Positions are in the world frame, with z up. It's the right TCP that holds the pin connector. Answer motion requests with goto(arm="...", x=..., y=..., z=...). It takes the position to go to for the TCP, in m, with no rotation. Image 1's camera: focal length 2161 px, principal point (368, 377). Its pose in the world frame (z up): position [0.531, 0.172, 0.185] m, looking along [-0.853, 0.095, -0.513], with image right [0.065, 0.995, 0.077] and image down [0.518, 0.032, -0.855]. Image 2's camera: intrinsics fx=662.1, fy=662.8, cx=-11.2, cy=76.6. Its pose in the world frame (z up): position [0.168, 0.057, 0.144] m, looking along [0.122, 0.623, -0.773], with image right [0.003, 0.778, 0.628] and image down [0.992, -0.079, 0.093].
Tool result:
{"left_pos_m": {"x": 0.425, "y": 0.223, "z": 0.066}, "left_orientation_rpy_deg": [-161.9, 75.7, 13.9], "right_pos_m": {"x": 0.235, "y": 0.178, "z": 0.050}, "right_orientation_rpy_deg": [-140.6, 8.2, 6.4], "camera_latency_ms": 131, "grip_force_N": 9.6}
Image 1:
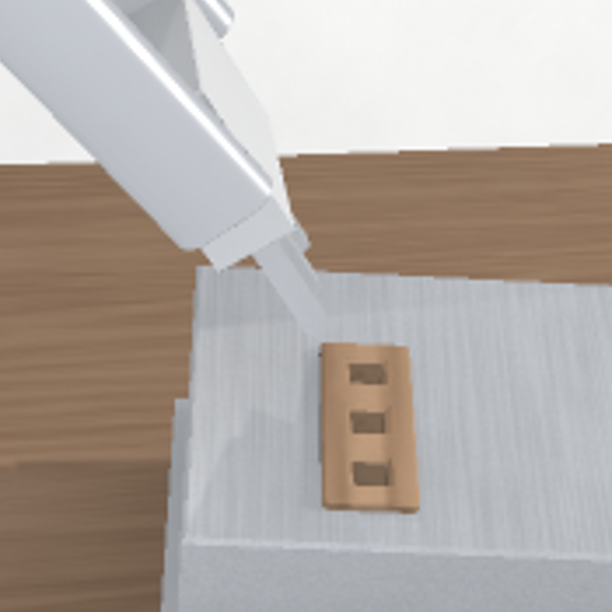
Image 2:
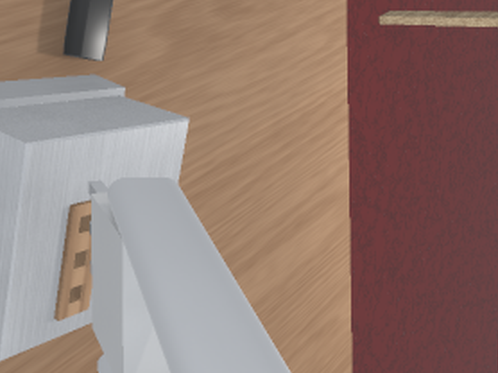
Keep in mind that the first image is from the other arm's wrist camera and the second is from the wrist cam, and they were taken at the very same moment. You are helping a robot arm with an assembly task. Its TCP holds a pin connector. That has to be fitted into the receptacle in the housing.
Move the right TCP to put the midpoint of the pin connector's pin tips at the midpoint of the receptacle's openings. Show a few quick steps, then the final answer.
Now at {"x": 0.235, "y": 0.178, "z": 0.050}
Move by {"x": 0.017, "y": 0.009, "z": -0.014}
x: 0.235 + 0.017 = 0.252
y: 0.178 + 0.009 = 0.187
z: 0.050 - 0.014 = 0.036
Answer: goto(arm="right", x=0.252, y=0.187, z=0.036)
